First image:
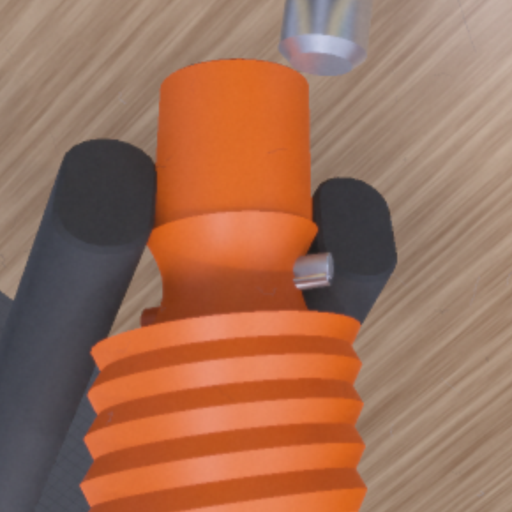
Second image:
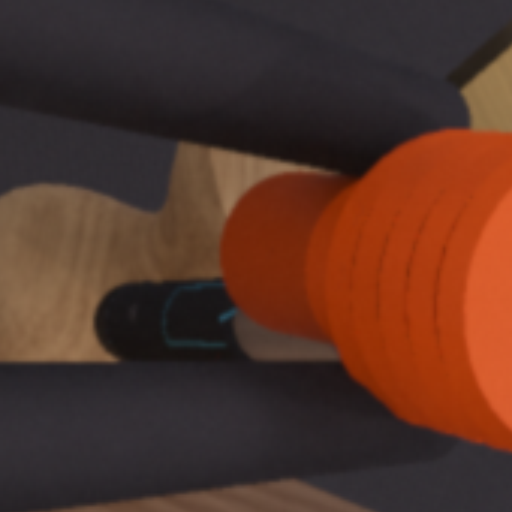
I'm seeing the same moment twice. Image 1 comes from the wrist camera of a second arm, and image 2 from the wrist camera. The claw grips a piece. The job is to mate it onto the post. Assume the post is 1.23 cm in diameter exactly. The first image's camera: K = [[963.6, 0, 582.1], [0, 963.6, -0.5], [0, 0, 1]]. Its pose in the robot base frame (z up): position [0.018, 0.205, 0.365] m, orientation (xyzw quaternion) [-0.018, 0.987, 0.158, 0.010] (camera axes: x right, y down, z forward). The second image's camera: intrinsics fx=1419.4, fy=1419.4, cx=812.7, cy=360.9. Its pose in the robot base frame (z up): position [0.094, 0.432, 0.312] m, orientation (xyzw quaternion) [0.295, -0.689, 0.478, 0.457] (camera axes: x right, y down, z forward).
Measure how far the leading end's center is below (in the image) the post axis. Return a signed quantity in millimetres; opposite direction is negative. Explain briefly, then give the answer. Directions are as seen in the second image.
Leading end at (298, 252), post at (376, 323)
Gap along the axis ≈ 1.6 mm
Pushed straight on, it lands at (292, 253)
Its miss has a component of 73.4 px toward the top of the picture
Scale that way ≈ 7.87 px/mm
Offset = 73.4 / 7.87 = 9.3 mm
Answer: -9.3
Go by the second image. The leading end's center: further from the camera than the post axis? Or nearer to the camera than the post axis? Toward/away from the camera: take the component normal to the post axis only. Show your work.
The second image: leading end at (298, 252), post at (376, 323)
The first image: leading end at (236, 87), post at (321, 64)
Let g be the gap along the axis, d the offset away from the second image's camera, and s the offset downward in the second image
s ≈ -9.3 mm
In the second image it looks -9.3 mm out along the axis: 0.44 g + 0.9 d + 0.05 s = -9.3
In the first image it looks 4.6 mm out along the axis: 0.93 g - 0.37 d + 0.08 s = 4.6
Solving: g = 1.5 mm, d = -10.6 mm
Answer: Nearer
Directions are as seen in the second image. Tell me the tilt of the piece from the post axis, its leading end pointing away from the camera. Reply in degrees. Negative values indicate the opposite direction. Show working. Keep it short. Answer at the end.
Leading end at (298, 252)
30 mm back along its center line: (435, 276)
If it were straight, that would be at (413, 243)
The difference has a component of 21.5 px further from the camera
At about 8.39 px/mm, that's 21.5 / 8.39 = 2.6 mm
Its rear end leans asin(2.6 / 30) = 5° that way, so its leading end points nearer to the camera
Answer: -5
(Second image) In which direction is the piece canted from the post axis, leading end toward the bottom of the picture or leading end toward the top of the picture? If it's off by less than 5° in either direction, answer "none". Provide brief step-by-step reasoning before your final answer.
Leading end at (298, 252)
30 mm back along its center line: (435, 276)
If it were straight, that would be at (413, 243)
The difference has a component of 33.7 px toward the bottom of the picture
At about 9.19 px/mm, that's 33.7 / 9.19 = 3.7 mm
Its rear end leans asin(3.7 / 30) = 7° that way, so its leading end points toward the top of the picture
Answer: Up
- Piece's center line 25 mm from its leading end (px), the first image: (233, 260)
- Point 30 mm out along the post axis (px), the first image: (292, 282)
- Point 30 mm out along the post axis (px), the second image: (496, 324)
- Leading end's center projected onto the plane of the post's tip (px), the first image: (238, 77)
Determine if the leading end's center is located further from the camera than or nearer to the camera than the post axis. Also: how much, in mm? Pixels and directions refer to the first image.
8.8 mm further
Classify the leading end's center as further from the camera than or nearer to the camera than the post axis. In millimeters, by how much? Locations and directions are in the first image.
8.8 mm further
